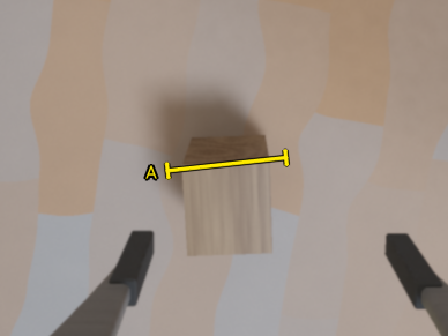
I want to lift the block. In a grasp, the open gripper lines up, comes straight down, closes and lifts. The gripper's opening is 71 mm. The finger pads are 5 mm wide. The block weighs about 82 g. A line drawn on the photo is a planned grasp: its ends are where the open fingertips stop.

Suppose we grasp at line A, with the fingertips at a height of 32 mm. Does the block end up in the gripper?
Yes
